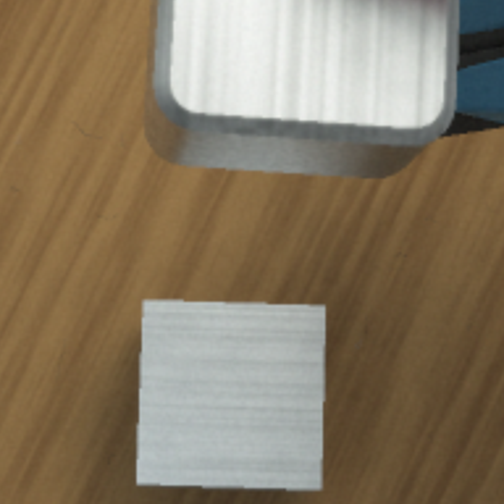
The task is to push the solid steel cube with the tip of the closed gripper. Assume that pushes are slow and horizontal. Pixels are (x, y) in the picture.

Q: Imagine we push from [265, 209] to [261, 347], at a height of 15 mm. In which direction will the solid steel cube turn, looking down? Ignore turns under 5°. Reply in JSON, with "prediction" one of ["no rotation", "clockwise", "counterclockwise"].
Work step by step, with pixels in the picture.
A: In the picture, it goes mostly down.
The center of mass is at [230, 399].
The push's line passes right of the center of mass.
Pushing down, right of the center of mass, turns it clockwise.
Answer: {"prediction": "clockwise"}
